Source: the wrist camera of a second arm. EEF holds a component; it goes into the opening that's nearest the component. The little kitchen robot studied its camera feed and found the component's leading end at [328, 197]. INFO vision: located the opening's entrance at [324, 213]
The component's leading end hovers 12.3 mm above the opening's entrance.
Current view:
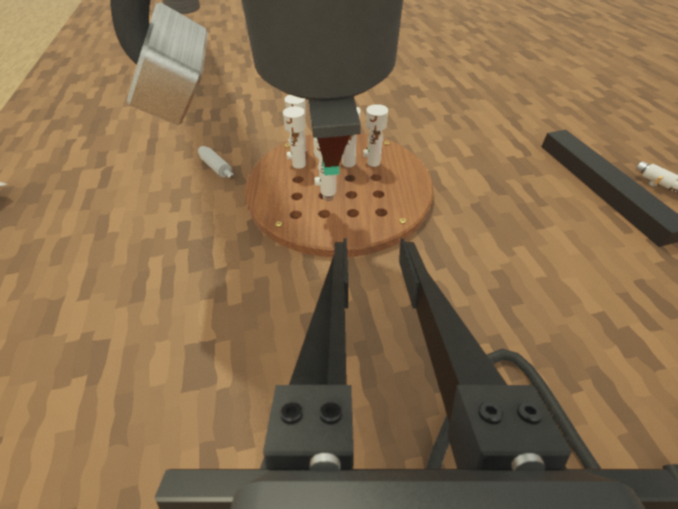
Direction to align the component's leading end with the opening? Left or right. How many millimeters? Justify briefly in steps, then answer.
Tip at [328, 197], opening at [324, 213]
Gap along the axis ≈ 12.3 mm
Pushed straight in, it lands at [329, 210]
Its miss has a component of 5.2 px right
Scale that way ≈ 1.42 px/mm
Offset = 5.2 / 1.42 = 3.7 mm
Final answer: 3.7 mm left
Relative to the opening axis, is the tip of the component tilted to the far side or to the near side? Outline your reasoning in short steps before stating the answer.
Tip at [328, 197]
10 mm back along its center line: [328, 187]
If it were straight, that would be at [328, 185]
The difference has a component of 1.3 px to the near side
At about 0.95 px/mm, that's 1.3 / 0.95 = 1.4 mm
Its tail end leans asin(1.4 / 10) = 8° that way, so its tip points to the far side
Final answer: Far side
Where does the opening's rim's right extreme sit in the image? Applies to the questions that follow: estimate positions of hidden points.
[330, 213]
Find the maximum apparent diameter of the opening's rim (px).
13
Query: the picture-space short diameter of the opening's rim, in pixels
9
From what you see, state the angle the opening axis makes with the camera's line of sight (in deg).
48
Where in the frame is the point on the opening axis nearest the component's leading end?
[323, 200]
